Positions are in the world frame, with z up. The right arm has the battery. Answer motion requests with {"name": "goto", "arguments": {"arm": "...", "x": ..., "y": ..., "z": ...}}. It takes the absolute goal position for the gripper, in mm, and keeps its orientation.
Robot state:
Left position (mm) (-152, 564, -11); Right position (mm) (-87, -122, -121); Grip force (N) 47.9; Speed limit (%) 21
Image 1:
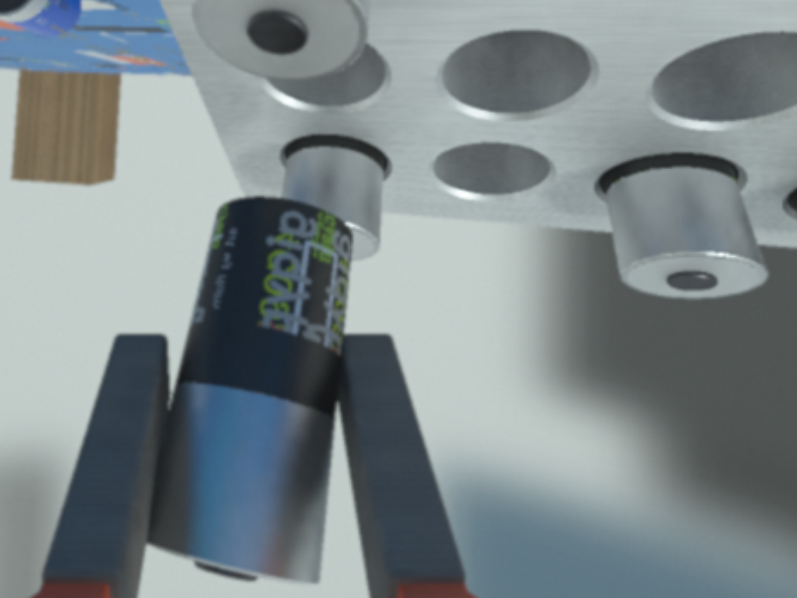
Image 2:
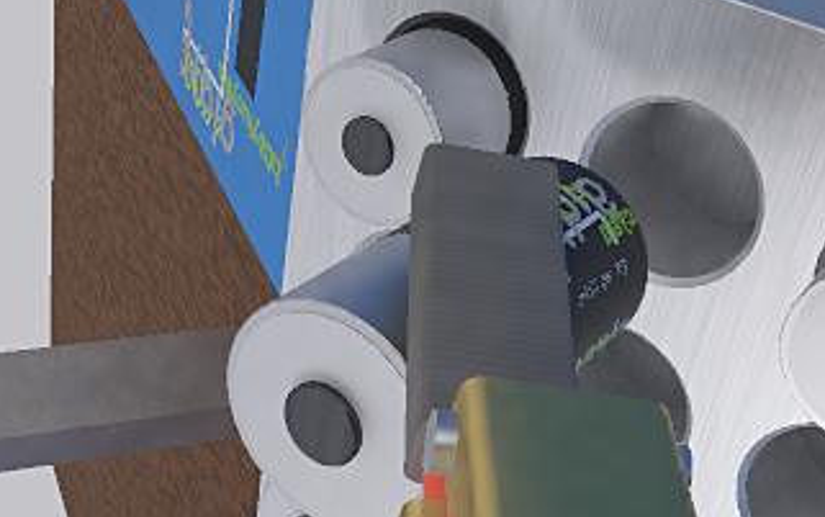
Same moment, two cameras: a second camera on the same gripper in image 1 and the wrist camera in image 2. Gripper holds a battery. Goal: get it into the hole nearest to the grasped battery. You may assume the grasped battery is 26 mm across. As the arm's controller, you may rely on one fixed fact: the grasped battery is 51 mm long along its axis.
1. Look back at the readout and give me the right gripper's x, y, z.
(-87, -122, -121)

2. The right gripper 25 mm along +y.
{"name": "goto", "arguments": {"arm": "right", "x": -87, "y": -97, "z": -121}}
